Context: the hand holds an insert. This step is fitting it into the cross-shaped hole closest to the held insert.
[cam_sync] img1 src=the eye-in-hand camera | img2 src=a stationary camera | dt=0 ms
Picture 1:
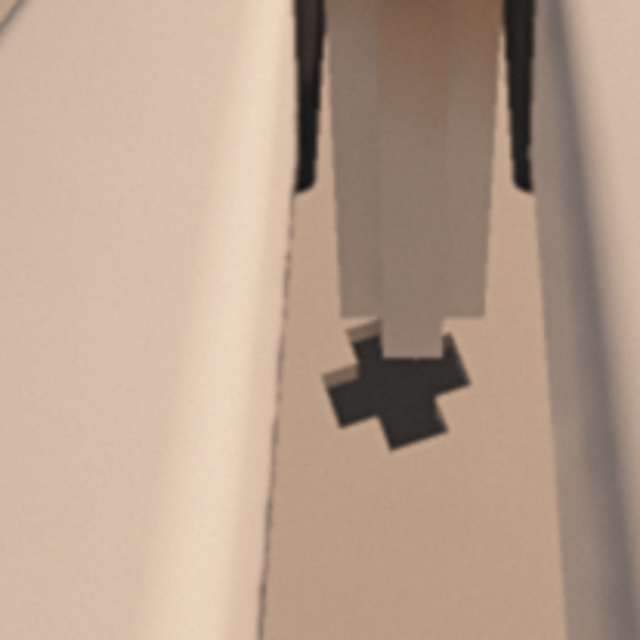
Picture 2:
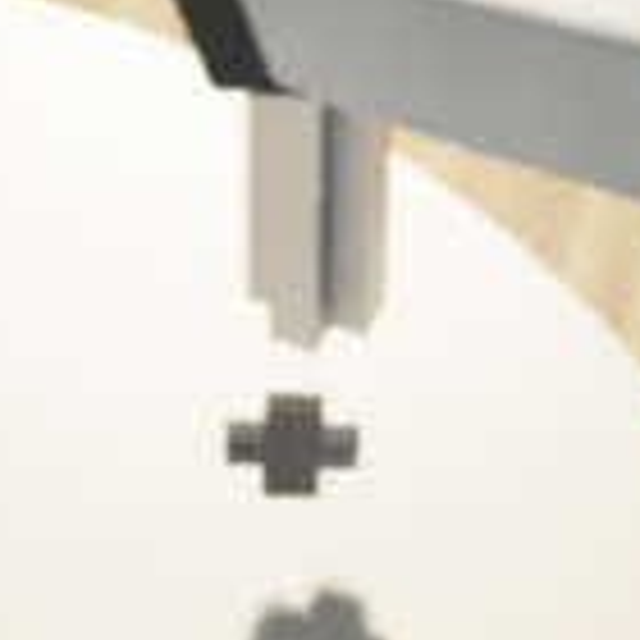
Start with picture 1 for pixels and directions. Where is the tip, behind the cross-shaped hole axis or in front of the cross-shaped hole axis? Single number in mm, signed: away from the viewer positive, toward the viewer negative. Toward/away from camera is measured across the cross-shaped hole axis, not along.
-1.5
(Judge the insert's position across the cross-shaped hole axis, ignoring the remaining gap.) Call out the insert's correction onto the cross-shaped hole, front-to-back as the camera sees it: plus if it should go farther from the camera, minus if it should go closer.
+1.5 mm
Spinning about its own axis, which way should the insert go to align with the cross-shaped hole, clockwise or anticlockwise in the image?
It should go anticlockwise.
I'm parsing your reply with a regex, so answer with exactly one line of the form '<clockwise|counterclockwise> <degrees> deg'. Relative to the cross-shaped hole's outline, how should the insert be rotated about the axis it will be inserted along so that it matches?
counterclockwise 20 deg
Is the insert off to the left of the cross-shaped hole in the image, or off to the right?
It's off to the right.
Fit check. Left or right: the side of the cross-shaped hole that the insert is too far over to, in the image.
Right
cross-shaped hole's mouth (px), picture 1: (396, 380)
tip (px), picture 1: (412, 294)
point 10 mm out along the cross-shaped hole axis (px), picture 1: (395, 324)
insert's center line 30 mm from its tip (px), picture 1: (413, 79)
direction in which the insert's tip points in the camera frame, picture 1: [0.00, 0.64, 0.77]
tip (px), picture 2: (316, 303)
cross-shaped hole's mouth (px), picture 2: (292, 444)
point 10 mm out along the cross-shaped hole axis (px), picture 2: (292, 369)
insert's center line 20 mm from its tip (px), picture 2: (318, 140)
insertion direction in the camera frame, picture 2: [-0.05, 0.49, 0.87]
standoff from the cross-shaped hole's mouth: 17.8 mm
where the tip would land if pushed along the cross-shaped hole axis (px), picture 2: (314, 438)
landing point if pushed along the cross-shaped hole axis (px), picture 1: (412, 396)
